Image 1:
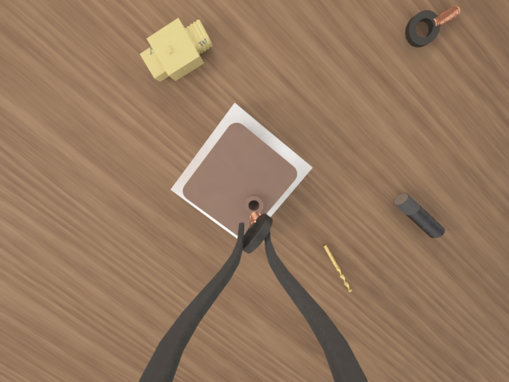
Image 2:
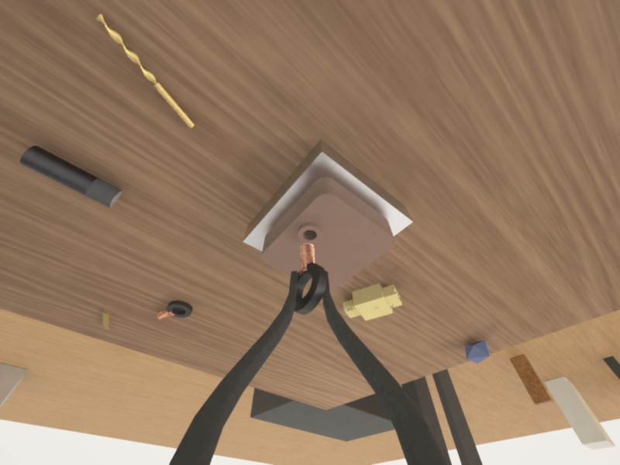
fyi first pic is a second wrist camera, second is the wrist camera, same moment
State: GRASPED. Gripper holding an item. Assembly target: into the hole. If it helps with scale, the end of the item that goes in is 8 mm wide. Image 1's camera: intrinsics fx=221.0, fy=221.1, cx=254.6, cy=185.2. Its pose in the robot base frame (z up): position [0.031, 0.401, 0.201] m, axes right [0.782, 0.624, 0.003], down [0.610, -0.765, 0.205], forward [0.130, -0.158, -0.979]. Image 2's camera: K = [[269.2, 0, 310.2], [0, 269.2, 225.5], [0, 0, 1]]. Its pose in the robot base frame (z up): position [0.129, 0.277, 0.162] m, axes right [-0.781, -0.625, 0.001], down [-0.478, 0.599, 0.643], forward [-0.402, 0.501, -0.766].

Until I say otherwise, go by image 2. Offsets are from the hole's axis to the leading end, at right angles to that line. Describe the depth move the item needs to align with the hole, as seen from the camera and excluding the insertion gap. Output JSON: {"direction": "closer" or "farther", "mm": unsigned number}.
{"direction": "farther", "mm": 4}
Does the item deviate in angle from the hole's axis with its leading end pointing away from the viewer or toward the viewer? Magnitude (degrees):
0 degrees
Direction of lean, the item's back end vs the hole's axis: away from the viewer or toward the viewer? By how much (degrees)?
0 degrees
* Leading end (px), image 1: [255, 216]
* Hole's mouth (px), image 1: [253, 205]
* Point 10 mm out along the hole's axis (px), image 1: [253, 209]
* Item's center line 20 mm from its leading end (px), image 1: [255, 227]
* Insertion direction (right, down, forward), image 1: [0.00, -0.20, 0.98]
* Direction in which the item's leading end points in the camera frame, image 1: [0.00, -0.20, 0.98]
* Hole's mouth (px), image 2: [309, 235]
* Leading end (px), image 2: [307, 247]
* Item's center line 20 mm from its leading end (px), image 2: [307, 276]
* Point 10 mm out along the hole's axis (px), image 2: [309, 246]
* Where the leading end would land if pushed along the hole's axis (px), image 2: [307, 230]
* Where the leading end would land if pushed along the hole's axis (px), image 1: [255, 210]
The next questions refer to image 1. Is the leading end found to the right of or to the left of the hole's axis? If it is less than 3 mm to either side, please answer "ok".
ok
